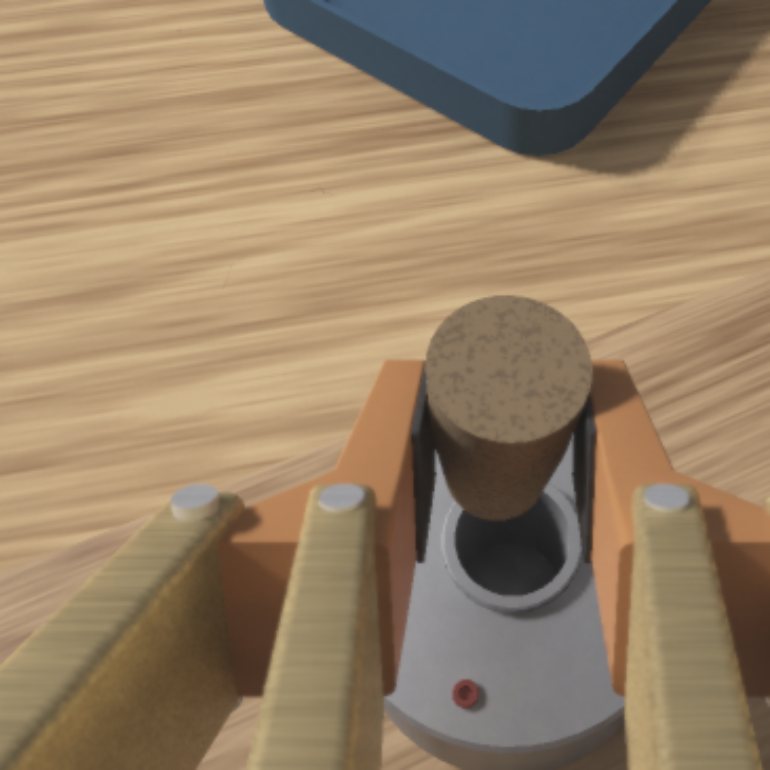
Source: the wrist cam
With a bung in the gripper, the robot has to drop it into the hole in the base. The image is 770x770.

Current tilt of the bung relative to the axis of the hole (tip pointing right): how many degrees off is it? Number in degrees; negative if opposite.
-3
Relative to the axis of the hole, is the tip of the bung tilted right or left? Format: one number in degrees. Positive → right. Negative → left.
-3
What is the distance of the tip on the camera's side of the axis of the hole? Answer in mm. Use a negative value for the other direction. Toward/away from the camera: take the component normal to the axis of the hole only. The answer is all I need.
-4
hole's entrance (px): (512, 537)
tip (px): (495, 471)
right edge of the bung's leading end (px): (546, 472)
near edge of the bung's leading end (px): (495, 520)
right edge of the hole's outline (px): (570, 537)
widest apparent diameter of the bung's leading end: 101 px
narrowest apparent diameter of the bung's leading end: 95 px
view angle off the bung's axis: 22°
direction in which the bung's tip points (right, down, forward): [-0.06, 0.54, 0.84]
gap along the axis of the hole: 21 mm
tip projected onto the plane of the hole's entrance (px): (496, 514)
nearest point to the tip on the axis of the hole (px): (513, 495)
